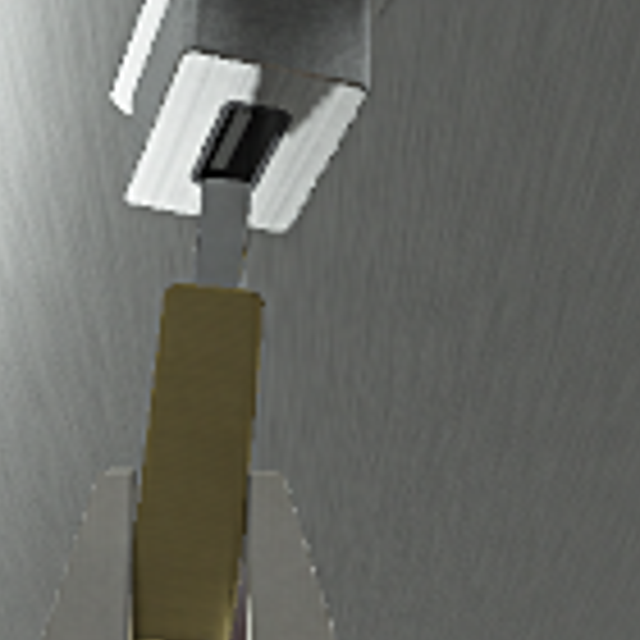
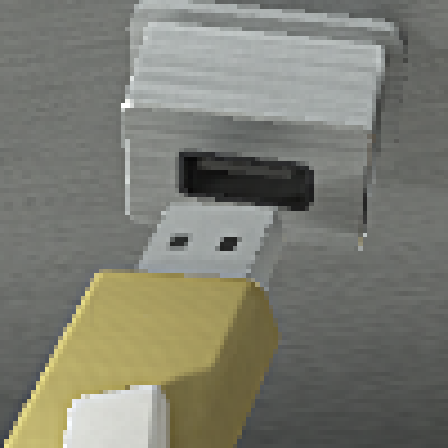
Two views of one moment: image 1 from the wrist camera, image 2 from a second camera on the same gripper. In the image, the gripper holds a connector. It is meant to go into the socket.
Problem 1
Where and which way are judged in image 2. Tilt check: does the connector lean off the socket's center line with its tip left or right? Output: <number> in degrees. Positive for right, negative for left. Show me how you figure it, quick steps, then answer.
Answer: Tip at (228, 220)
20 mm back along its center line: (159, 364)
If it were straight, that would be at (191, 372)
The difference has a component of 33.0 px left
At about 10.64 px/mm, that's 33.0 / 10.64 = 3.1 mm
Its back end leans asin(3.1 / 20) = 9° that way, so its tip points right
Answer: 9
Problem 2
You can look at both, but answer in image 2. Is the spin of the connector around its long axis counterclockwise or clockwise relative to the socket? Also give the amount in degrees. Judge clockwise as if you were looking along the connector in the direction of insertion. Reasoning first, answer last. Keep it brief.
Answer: Across its tip, its midline runs from (174, 218) to (283, 222)
Matched to the socket, that would run from (172, 206) to (284, 234)
So it's rolled about 15° counterclockwise
Answer: Counterclockwise, 15°
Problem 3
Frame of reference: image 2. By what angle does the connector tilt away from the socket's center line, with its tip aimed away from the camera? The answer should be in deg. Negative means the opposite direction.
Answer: -1
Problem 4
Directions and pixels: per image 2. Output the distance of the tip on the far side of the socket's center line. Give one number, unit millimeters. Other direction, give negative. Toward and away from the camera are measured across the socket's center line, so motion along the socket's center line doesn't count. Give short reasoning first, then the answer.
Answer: Image 2: tip at (228, 220), socket at (244, 180)
Image 1: tip at (227, 207), socket at (239, 149)
Let g be the gap along the axis, d the offset away from image 2's camera, and s the offset to the right in image 2
s ≈ -0.7 mm
In image 2 it looks 4.3 mm out along the axis: 0.71 g + 0.7 d = 4.3
In image 1 it looks -0.8 mm across the axis (right is positive): 0.92 d + 0.4 s = -0.8
Solving: g = 6.6 mm, d = -0.6 mm
Answer: -0.6
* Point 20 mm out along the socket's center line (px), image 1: (229, 325)
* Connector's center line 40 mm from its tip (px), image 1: (182, 618)
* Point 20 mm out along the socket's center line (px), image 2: (210, 324)
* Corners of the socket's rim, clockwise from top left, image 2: (183, 155), (306, 169), (304, 205), (184, 190)
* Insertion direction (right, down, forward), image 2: [0.22, -0.75, 0.63]
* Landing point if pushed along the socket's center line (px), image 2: (239, 174)
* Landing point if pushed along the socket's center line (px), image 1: (230, 150)
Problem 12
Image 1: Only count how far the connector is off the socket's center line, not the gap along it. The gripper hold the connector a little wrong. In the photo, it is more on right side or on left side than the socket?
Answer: Left side
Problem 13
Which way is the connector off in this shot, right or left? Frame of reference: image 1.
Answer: It's off to the left.
